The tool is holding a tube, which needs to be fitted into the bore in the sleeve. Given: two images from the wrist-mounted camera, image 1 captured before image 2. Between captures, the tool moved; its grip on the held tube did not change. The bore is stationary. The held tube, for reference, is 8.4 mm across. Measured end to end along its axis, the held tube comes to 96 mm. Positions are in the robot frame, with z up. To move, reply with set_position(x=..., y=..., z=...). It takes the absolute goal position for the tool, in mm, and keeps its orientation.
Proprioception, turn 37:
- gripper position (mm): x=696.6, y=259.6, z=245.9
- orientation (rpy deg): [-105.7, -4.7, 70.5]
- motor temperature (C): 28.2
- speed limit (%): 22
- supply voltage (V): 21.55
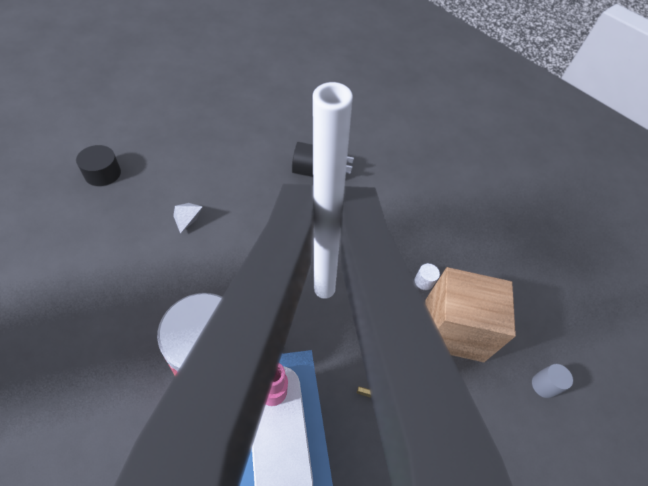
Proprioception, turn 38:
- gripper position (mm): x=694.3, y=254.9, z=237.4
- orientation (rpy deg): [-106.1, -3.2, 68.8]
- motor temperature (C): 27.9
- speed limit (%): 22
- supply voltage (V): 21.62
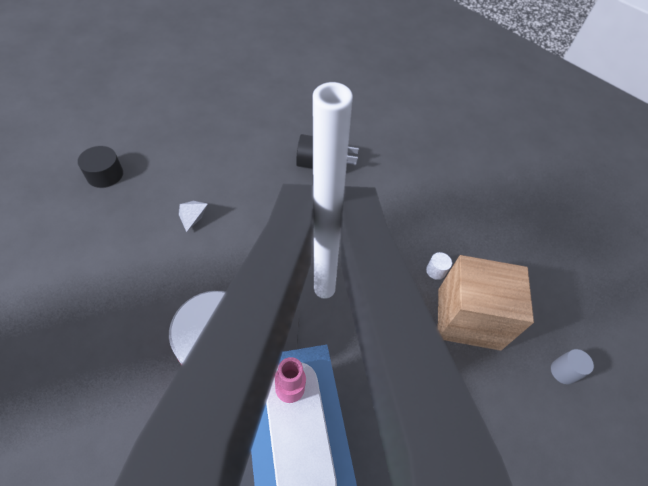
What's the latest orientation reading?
[-106.1, -3.2, 68.8]
